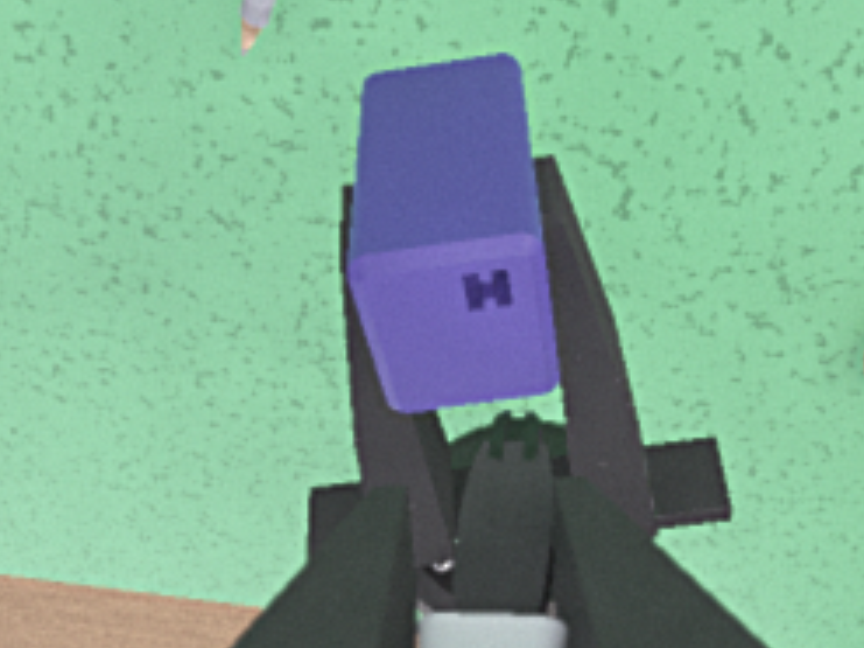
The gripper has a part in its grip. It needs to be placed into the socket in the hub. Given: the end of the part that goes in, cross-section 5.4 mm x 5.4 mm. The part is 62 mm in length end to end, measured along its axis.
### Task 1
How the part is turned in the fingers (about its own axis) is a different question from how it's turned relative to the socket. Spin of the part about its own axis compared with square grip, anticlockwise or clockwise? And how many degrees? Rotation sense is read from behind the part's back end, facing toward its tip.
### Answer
anticlockwise, 3 degrees

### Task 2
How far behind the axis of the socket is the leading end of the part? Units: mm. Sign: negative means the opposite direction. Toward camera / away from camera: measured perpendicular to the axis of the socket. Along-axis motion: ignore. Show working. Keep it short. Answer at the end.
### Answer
Tip at (519, 421), socket at (487, 290)
Gap along the axis ≈ 25.7 mm
Pushed straight in, it lands at (507, 280)
Its miss has a component of 8.4 px toward the viewer
Scale that way ≈ 6.08 px/mm
Offset = 8.4 / 6.08 = 1.4 mm
=> -1.4

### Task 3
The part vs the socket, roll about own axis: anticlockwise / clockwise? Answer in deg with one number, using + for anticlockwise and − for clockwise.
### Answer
-3

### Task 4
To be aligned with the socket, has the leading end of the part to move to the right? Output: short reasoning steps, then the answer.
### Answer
Tip at (519, 421), socket at (487, 290)
Gap along the axis ≈ 25.7 mm
Pushed straight in, it lands at (507, 280)
Its miss has a component of 20.6 px to the right
Scale that way ≈ 7.52 px/mm
Offset = 20.6 / 7.52 = 2.7 mm
=> no

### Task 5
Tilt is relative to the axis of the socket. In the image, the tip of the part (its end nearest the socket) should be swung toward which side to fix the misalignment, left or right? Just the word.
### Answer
left

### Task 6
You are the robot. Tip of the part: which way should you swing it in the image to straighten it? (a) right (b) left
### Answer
b
